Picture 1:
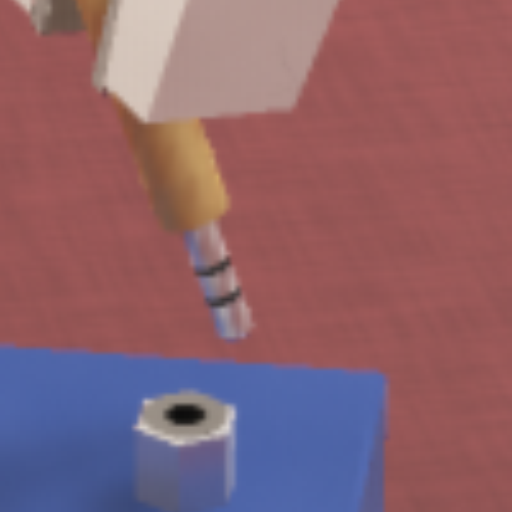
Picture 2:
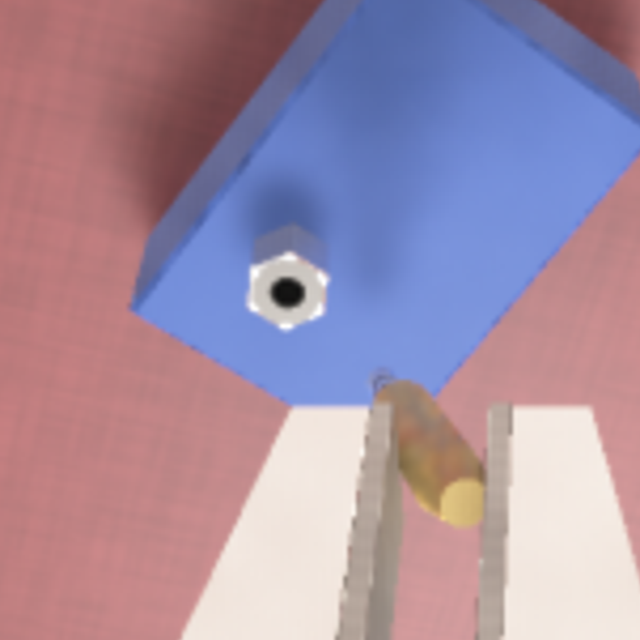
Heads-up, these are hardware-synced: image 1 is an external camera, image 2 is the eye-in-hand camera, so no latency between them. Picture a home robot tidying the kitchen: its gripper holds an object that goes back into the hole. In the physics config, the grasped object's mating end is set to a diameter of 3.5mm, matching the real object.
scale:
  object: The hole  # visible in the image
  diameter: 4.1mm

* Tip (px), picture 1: [237, 333]
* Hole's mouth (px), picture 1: [185, 415]
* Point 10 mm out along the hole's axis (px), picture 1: [186, 323]
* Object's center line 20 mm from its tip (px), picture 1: [174, 159]
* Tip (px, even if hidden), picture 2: [381, 380]
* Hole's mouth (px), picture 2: [287, 292]
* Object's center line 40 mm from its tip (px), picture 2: [450, 482]
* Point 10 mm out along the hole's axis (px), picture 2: [284, 335]
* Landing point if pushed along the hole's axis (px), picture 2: [381, 378]
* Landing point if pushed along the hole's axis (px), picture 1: [237, 338]
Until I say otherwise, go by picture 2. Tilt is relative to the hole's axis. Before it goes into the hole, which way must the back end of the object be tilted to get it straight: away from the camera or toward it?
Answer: The back end must be tilted 16° away from the camera.
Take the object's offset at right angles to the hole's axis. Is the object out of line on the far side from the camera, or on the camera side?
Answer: On the far side from the camera, 11.1 mm.
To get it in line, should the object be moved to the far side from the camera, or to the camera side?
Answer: To the camera side, 11.1 mm.
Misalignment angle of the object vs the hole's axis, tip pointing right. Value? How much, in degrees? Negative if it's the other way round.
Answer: -8
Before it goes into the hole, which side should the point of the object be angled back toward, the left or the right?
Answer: It should be angled back toward the right.
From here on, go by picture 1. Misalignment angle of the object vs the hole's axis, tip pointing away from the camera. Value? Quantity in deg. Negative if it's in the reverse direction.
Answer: 0
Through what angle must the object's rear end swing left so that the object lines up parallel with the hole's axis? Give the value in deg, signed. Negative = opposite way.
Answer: -18
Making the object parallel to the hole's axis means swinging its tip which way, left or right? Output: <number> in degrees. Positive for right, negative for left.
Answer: -18
